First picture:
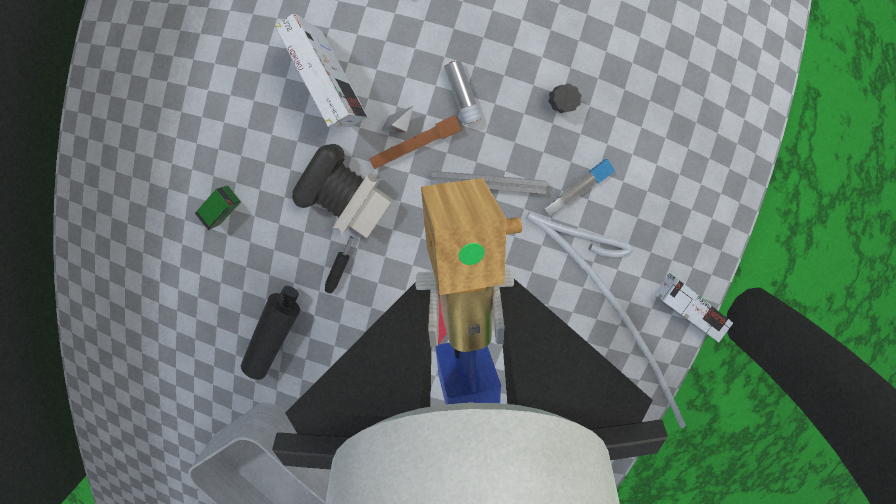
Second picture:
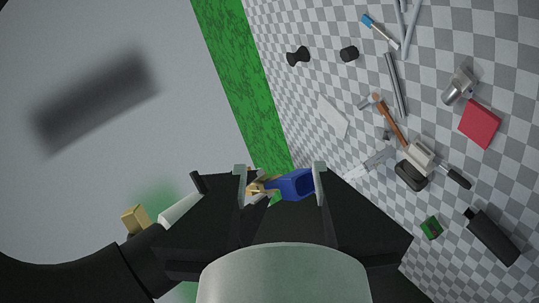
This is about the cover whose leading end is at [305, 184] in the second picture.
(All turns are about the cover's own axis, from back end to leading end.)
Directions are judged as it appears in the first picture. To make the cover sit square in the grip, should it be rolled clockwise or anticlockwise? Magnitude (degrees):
11° clockwise

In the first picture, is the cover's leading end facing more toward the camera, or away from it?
away

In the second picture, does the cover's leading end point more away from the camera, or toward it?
toward

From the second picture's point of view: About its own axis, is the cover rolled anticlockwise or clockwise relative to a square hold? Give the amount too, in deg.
11° clockwise

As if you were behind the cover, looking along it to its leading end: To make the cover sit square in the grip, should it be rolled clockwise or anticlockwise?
clockwise

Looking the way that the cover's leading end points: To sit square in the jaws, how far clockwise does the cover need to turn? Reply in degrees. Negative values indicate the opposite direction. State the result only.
11
